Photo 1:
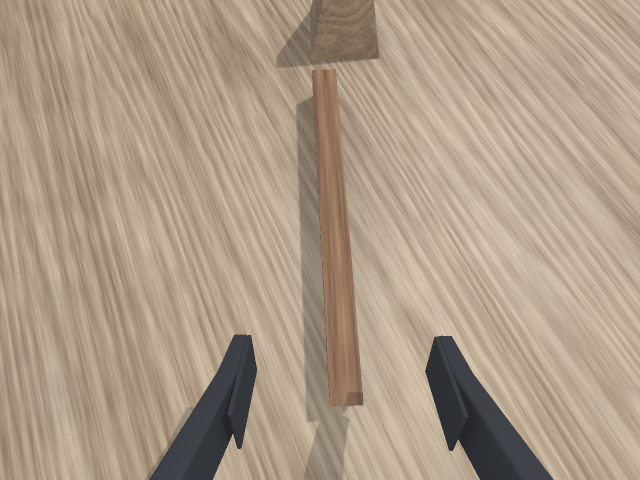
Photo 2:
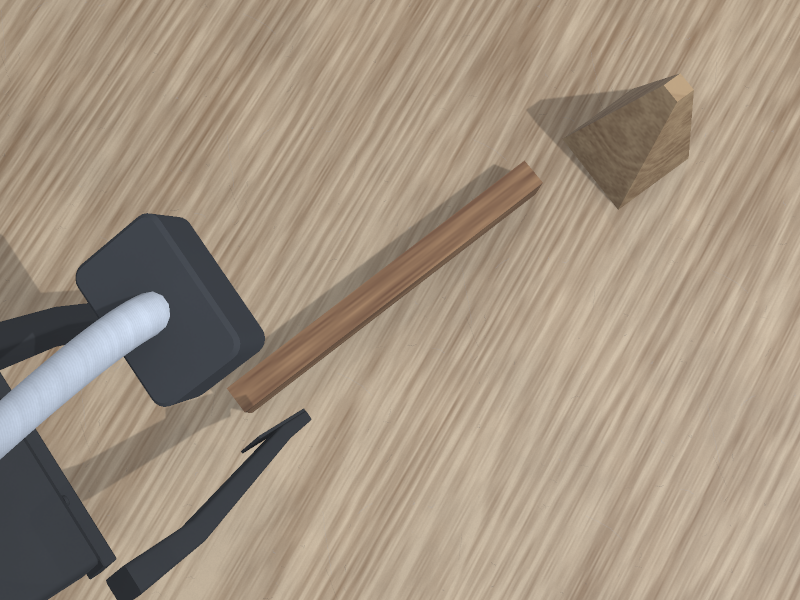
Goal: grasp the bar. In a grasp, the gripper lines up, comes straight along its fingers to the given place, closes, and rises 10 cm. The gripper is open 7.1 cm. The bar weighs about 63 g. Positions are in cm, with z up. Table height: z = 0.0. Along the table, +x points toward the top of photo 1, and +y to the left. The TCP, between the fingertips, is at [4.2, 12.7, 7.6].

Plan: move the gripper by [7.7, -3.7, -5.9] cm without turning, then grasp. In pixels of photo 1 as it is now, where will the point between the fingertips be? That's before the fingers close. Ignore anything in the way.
[391, 225]

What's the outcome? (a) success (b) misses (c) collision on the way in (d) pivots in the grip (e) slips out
c

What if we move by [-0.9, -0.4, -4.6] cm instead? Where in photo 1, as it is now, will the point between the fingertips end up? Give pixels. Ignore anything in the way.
[344, 368]

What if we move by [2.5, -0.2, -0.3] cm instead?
[344, 292]

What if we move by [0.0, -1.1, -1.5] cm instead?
[363, 352]
